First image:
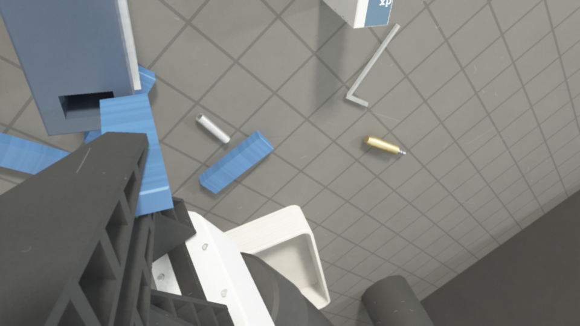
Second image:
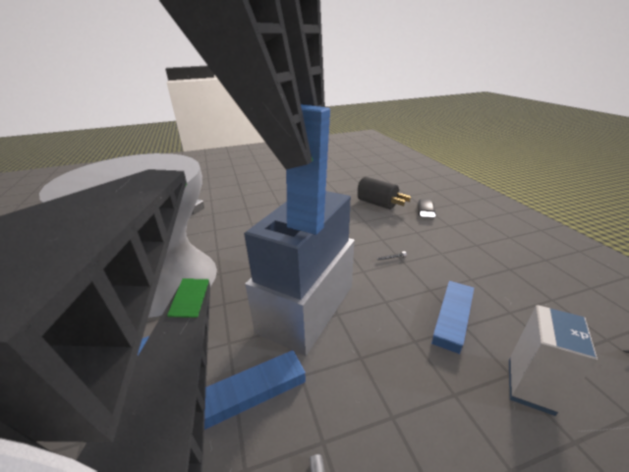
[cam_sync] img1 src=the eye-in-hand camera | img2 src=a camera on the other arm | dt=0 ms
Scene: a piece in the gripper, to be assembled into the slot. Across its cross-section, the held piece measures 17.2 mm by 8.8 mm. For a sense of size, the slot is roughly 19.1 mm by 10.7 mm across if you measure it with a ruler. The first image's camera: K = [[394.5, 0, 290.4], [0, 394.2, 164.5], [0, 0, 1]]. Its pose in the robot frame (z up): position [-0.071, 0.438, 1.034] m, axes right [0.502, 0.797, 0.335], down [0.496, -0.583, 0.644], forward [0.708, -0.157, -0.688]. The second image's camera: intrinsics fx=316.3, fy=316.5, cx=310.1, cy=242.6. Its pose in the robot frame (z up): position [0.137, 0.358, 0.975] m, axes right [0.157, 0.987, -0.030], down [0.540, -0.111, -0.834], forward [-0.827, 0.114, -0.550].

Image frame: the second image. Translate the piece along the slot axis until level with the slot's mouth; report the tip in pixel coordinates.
(305, 233)
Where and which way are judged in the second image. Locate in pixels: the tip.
(305, 228)
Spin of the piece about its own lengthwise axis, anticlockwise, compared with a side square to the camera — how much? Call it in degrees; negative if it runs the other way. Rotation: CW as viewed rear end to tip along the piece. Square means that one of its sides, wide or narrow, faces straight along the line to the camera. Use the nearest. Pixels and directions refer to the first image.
5
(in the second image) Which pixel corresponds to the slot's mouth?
(284, 228)
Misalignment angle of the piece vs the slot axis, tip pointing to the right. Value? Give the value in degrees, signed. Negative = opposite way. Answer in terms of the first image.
-1
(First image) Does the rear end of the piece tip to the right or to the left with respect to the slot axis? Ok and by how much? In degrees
right, 1°
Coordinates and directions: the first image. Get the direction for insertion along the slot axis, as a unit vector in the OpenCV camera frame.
[-0.33, -0.64, 0.69]
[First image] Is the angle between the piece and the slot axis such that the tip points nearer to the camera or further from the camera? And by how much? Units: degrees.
further, 4°
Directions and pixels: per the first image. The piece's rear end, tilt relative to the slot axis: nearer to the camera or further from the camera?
nearer
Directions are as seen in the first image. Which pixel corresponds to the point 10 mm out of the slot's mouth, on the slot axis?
(88, 119)
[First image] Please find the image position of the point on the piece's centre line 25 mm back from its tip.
(131, 140)
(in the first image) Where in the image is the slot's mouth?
(89, 105)
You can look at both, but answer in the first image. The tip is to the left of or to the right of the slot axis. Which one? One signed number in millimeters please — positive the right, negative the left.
13.1
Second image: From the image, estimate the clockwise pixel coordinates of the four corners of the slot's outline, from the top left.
(264, 228), (275, 220), (303, 227), (293, 237)
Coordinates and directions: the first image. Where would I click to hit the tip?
(126, 105)
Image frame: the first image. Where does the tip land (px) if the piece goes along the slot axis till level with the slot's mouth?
(125, 101)
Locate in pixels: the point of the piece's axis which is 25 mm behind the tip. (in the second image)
(306, 182)
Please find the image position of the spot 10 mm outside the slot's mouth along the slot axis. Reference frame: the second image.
(282, 212)
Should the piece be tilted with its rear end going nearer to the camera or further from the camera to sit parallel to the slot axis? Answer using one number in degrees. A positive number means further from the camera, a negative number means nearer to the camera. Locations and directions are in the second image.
-2
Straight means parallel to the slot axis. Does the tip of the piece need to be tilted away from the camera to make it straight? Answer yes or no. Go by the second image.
yes
